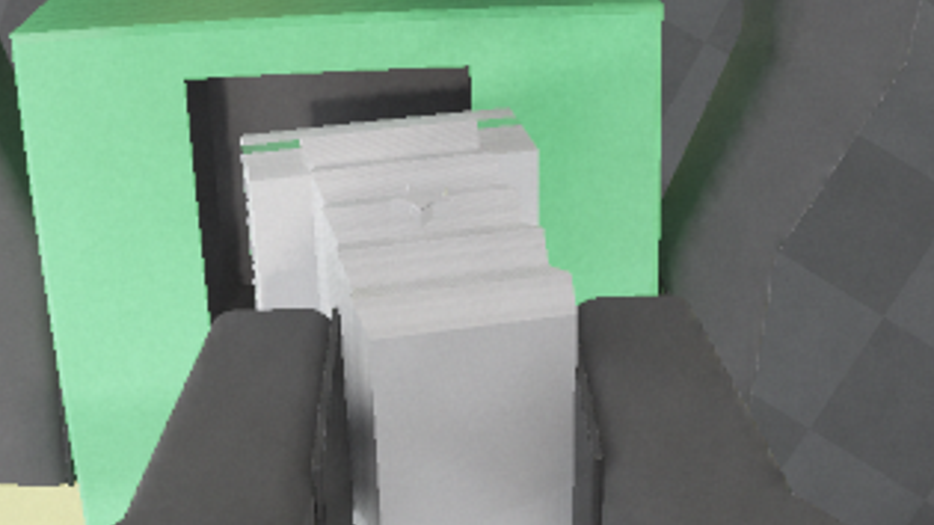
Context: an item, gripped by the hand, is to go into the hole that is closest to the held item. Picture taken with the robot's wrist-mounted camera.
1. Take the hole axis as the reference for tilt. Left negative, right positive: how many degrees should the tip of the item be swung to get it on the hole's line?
11.7°
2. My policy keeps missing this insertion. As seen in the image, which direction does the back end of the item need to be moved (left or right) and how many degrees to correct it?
Left, 11.7 degrees
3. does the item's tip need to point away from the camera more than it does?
yes
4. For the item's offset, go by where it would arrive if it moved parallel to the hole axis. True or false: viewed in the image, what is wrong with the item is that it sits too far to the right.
True
